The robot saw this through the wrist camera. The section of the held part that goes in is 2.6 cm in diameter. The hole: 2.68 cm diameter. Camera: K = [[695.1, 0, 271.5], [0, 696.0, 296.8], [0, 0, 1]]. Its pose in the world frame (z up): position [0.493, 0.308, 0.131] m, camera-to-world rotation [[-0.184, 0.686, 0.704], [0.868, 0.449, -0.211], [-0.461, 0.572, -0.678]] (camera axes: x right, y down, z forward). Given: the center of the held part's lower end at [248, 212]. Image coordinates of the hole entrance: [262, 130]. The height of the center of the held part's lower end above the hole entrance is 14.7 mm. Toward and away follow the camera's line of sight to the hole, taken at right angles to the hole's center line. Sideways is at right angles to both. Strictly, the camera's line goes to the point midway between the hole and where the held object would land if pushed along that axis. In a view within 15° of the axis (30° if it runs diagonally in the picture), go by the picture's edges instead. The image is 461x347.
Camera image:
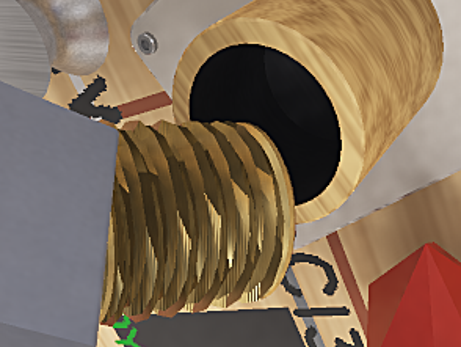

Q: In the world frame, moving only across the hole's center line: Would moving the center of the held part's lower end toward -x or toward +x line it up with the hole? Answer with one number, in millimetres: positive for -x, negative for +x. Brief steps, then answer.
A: Move toward the bottom of the picture ≈ -7.4 mm, along [0.47, 0.88, 0.00]
Move away from the viewer ≈ 0.0 mm, along [0.88, -0.47, 0.00]
x: -7.4 × 0.47 + 0.0 × 0.88 = -3.5 mm
=> 3.5

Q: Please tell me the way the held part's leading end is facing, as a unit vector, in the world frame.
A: [0.12, 0.56, -0.82]

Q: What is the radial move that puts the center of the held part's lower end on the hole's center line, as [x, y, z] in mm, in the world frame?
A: [-3.5, -6.6, 0.0]

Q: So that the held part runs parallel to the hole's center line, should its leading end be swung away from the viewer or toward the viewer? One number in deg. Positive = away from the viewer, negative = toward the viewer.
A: 11

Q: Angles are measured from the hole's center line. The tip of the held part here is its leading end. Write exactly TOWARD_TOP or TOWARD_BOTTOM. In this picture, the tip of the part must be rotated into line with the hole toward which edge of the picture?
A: TOWARD_TOP

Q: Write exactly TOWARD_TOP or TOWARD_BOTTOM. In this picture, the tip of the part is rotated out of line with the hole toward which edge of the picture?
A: TOWARD_BOTTOM

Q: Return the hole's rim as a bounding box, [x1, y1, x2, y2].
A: [189, 44, 341, 207]

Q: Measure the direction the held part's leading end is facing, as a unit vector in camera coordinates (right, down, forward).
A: [0.84, -0.13, 0.52]

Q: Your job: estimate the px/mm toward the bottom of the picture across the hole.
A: 6.6

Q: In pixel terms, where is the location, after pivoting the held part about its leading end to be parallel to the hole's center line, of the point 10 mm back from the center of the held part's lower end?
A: [212, 249]

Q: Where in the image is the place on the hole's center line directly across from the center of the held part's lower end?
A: [212, 173]

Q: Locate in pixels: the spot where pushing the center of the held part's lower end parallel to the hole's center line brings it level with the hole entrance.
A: [294, 166]
